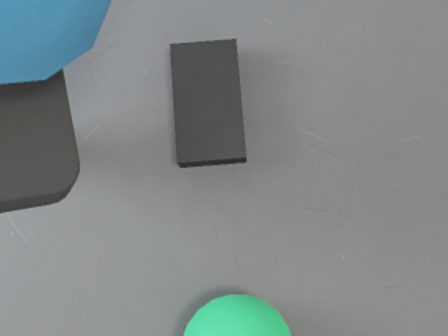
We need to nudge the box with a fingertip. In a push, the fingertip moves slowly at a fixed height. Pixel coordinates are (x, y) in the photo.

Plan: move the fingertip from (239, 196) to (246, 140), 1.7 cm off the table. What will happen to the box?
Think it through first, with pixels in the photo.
In the photo, it goes mostly up.
The center of mass is at (208, 103).
The push's line passes right of the center of mass.
Pushing up, right of the center of mass, turns it counterclockwise.
Answer: It slides, and turns counterclockwise by about 15° (seen from above).
